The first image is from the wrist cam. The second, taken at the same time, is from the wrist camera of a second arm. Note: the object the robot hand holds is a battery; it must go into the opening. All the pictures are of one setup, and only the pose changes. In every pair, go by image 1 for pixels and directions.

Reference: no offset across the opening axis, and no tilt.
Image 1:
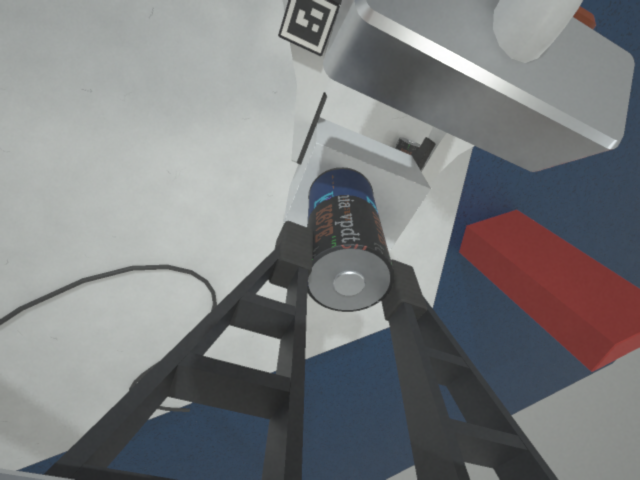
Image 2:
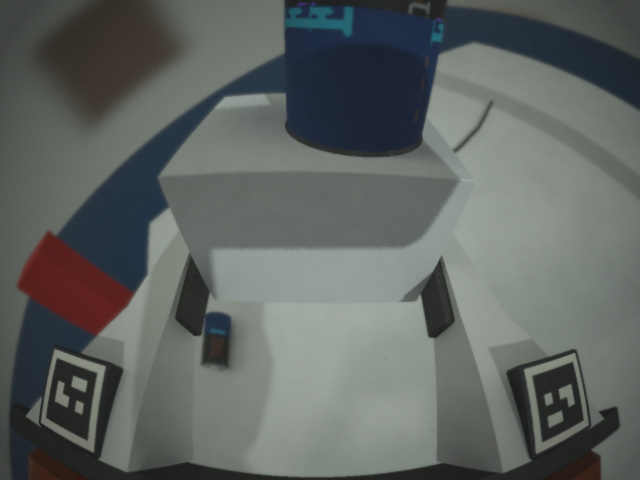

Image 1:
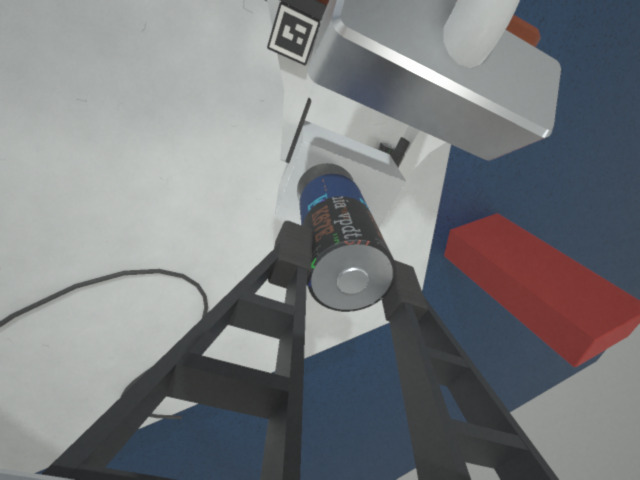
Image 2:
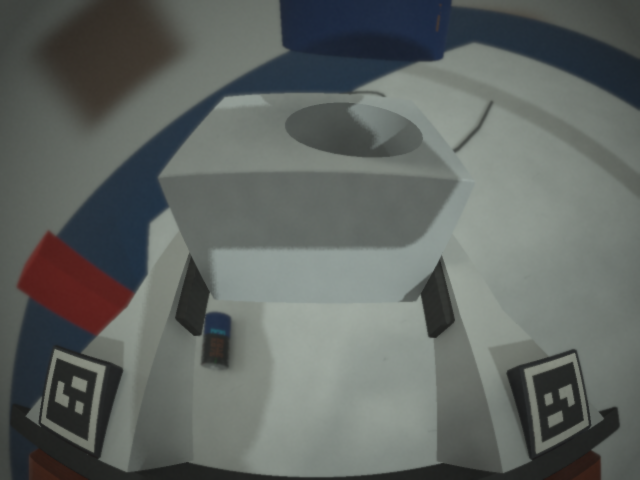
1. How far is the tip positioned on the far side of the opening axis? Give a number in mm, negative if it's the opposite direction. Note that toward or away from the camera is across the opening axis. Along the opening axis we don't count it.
-1.9

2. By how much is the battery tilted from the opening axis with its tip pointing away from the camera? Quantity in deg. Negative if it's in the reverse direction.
1

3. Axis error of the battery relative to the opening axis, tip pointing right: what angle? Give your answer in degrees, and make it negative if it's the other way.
-3
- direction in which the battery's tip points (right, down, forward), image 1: [-0.10, -0.52, 0.85]

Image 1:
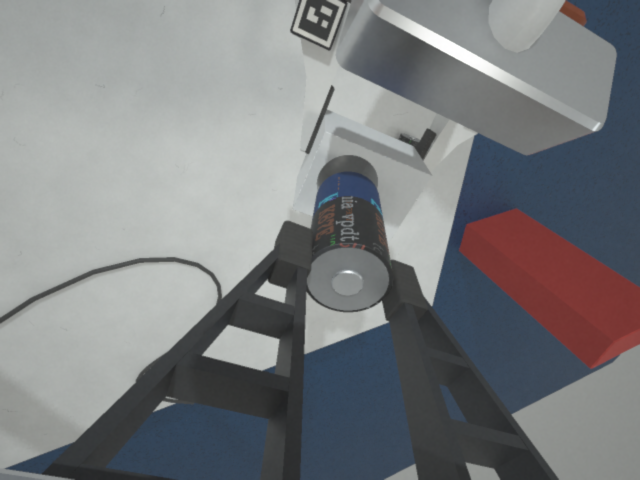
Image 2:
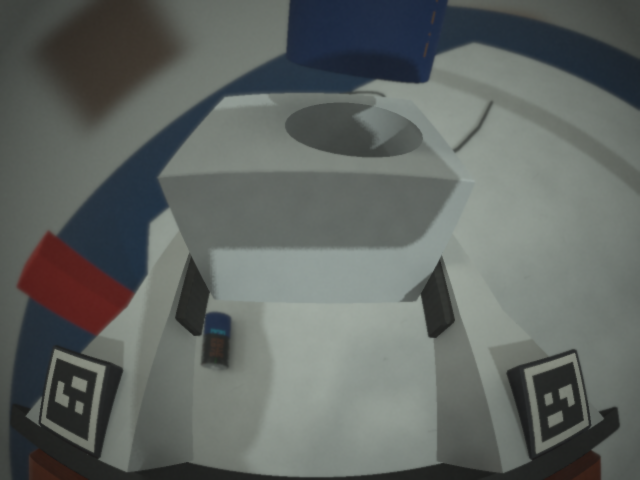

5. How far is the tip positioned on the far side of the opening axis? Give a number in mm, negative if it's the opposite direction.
1.7

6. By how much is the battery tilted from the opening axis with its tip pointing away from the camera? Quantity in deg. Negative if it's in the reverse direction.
2

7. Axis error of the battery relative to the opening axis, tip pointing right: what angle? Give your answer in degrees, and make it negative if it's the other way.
3
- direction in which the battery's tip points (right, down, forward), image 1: [0.07, -0.56, 0.83]

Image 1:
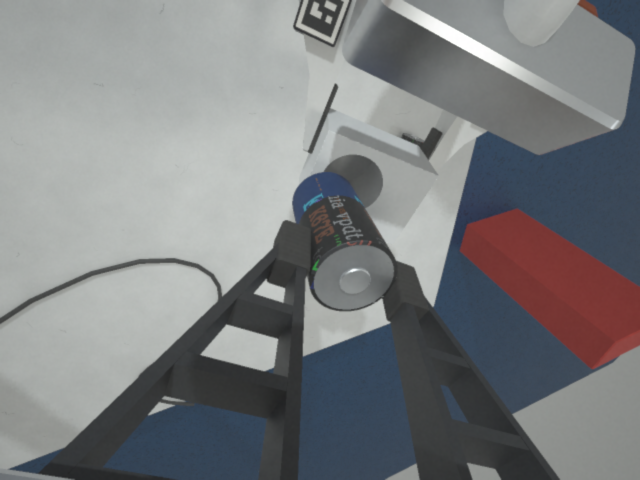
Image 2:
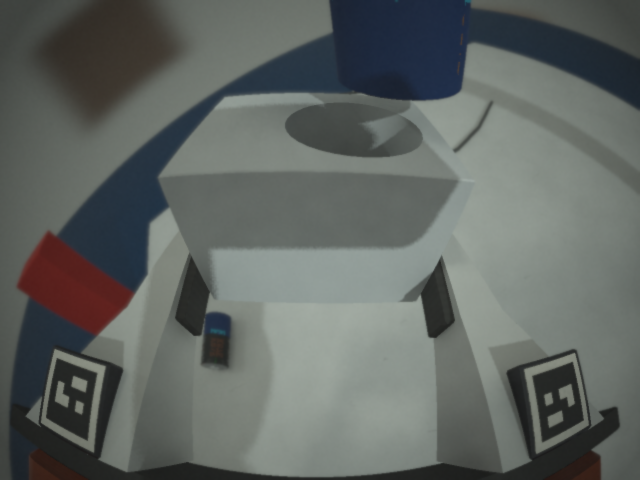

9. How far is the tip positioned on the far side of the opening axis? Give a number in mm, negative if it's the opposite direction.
2.1

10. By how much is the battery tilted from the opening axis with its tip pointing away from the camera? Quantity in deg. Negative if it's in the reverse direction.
1

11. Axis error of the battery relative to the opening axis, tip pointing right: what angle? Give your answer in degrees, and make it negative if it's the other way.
-10
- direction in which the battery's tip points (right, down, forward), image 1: [-0.17, -0.54, 0.83]
